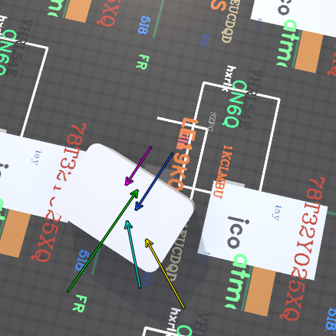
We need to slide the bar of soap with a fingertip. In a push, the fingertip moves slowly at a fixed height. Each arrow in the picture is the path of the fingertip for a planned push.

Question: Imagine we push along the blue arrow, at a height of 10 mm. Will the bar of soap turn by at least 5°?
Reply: Yes
